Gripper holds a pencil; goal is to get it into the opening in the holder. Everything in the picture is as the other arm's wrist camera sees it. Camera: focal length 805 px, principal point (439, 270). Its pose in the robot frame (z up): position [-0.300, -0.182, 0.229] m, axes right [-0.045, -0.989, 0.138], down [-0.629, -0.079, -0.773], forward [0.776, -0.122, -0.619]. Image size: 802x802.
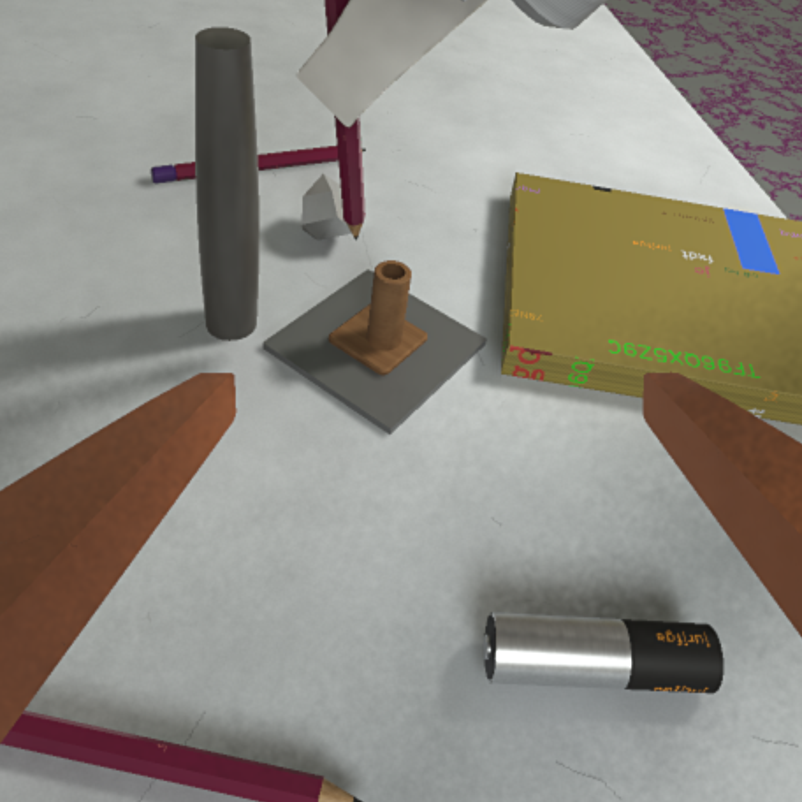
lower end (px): (356, 239)
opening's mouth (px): (393, 271)
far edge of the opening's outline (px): (393, 263)
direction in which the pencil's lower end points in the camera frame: [-0.03, 0.66, 0.75]
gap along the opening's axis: 8.9 mm
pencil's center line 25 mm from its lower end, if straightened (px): (361, 182)
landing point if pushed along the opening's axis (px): (354, 257)
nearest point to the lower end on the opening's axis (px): (395, 252)
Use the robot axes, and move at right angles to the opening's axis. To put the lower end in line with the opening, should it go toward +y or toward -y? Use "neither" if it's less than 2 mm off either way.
-y
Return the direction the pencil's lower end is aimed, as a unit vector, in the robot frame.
[0.17, -0.12, -0.98]
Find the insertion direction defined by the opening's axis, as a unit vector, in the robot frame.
[0.00, 0.00, -1.00]
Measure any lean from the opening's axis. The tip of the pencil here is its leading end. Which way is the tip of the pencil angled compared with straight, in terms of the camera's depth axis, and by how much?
Away from the camera, 10°
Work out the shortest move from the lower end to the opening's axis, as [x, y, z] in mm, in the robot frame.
[-6.2, -14.6, 0.0]
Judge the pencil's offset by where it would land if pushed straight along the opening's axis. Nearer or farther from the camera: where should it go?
nearer
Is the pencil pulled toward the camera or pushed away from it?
pushed
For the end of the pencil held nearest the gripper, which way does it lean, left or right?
left
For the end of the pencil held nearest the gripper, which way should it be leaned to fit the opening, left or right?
right
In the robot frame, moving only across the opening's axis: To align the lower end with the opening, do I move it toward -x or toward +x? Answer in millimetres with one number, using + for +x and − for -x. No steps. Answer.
-6.2
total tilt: 12 degrees
